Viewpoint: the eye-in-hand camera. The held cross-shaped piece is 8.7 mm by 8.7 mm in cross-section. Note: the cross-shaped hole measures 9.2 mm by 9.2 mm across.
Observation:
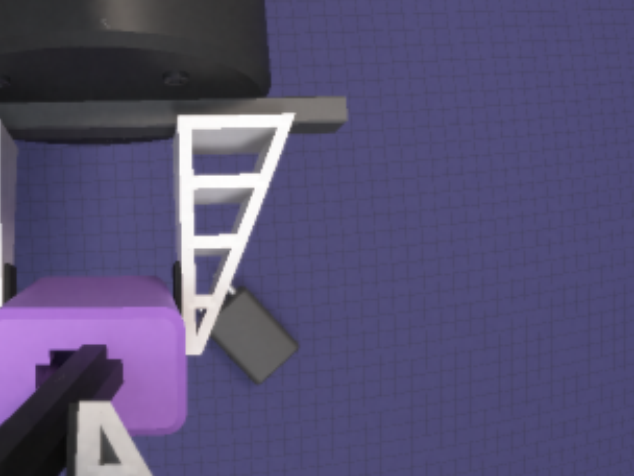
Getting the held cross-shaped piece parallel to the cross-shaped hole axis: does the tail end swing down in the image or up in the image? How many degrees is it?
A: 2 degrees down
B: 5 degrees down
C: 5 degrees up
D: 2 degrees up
C
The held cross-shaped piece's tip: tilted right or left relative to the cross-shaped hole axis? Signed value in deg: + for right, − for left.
11
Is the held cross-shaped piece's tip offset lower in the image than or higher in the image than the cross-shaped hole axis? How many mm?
higher, 1.5 mm
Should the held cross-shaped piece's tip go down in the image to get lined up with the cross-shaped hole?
yes
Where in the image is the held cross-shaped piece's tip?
[96, 370]
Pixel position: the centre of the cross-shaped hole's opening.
[64, 377]
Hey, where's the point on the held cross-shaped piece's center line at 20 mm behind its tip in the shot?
[61, 412]
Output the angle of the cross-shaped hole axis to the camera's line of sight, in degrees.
13 degrees
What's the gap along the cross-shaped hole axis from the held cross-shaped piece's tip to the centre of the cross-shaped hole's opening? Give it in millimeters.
Unclear when looking along the axis: probably 0 to 12 mm. A side view would settle it.
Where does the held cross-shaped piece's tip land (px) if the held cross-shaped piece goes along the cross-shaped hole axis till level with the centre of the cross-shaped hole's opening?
[96, 369]
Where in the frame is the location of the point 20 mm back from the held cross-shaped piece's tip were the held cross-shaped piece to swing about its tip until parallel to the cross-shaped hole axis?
[89, 400]
